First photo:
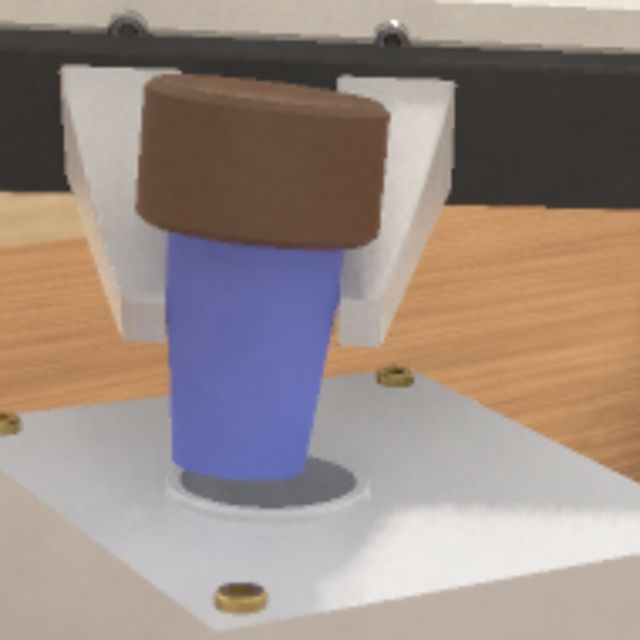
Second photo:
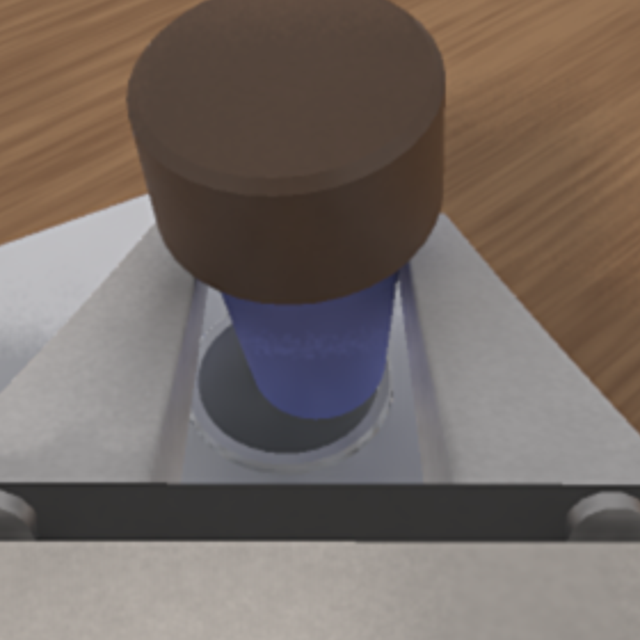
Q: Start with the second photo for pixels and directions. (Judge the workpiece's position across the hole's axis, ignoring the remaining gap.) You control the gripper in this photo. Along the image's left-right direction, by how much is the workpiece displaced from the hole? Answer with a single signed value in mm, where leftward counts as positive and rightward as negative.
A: -3.5 mm
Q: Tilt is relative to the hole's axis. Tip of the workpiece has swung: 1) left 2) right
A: 2
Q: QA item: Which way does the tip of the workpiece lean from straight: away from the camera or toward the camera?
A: The tip leans 4.5° away from the camera.
